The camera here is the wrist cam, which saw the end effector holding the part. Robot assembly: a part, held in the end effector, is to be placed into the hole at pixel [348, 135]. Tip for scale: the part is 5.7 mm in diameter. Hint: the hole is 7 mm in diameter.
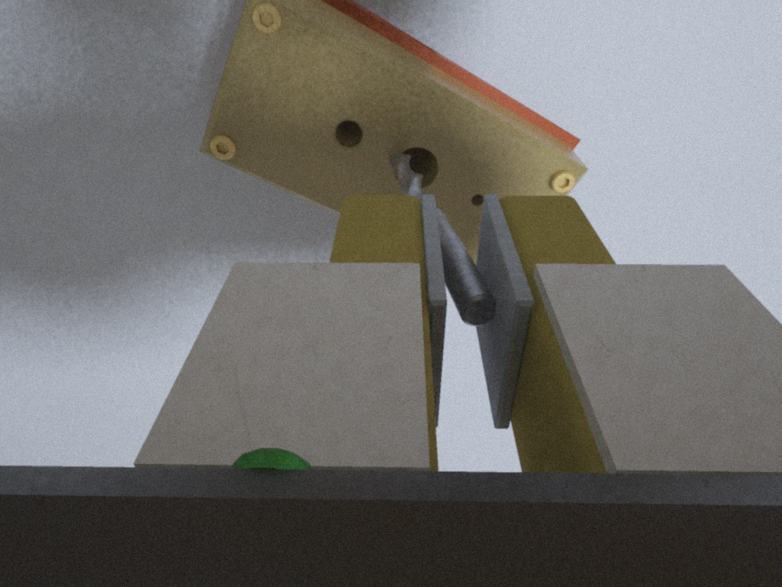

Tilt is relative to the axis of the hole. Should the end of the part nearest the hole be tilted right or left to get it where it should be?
right
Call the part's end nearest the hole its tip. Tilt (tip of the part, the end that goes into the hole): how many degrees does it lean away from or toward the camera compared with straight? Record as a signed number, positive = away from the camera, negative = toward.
4°
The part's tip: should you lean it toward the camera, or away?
toward
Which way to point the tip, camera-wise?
Toward the camera.
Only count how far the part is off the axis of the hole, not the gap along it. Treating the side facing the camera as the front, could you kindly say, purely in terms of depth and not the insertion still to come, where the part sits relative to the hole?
Behind it
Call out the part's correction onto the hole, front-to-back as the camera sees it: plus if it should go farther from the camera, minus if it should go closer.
-5.0 mm
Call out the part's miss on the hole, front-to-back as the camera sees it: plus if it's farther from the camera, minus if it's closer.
+5.0 mm
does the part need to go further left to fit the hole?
yes
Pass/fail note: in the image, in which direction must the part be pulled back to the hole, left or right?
Left
